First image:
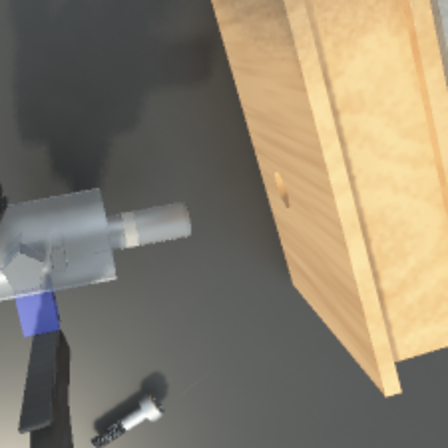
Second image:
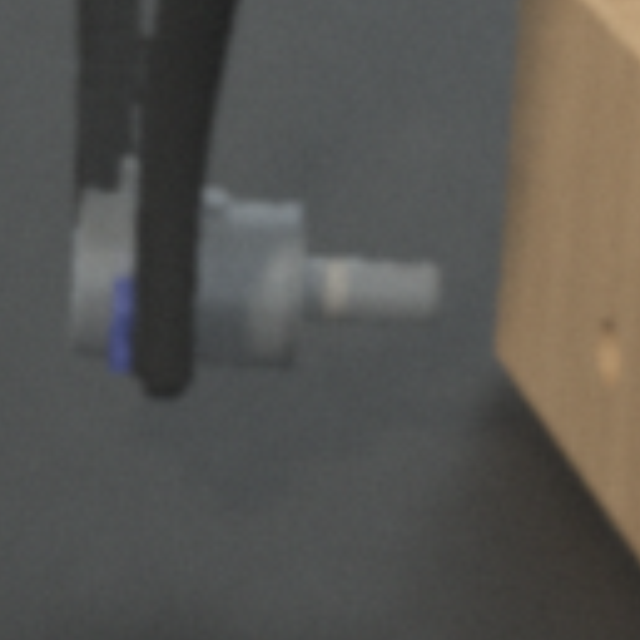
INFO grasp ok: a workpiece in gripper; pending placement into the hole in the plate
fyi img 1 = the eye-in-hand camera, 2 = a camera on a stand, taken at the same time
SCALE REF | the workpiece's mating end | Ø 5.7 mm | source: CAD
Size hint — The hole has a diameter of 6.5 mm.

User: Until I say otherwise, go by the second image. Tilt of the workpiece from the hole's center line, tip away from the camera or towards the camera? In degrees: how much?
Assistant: towards, 8°
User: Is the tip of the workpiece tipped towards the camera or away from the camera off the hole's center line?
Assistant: towards
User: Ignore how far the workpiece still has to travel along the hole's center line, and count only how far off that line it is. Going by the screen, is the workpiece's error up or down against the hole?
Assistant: The error is up on the screen.
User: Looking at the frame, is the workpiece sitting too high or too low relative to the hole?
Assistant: Too high
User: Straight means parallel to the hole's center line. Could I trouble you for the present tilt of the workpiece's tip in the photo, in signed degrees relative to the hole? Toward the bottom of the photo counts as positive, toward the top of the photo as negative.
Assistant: +7°
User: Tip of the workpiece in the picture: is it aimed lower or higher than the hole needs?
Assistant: lower
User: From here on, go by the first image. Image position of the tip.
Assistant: (187, 218)
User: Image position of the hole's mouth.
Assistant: (282, 189)
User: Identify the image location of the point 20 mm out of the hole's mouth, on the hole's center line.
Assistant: (170, 228)
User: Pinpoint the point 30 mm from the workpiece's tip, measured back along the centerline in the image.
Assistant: (8, 252)
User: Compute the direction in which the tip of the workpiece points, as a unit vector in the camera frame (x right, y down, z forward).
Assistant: [0.98, -0.18, -0.03]
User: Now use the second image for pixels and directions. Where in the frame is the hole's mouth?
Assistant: (608, 352)
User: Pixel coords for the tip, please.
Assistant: (435, 297)
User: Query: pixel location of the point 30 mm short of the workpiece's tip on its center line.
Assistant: (115, 275)
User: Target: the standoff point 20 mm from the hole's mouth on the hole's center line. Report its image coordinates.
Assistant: (406, 364)
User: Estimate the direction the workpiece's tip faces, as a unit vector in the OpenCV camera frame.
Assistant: [0.98, 0.07, 0.19]
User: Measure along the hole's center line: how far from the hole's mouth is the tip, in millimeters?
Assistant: 17 mm
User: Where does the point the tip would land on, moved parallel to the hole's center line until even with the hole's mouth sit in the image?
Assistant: (605, 288)
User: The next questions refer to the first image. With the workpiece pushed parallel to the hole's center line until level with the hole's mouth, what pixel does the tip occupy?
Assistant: (287, 183)
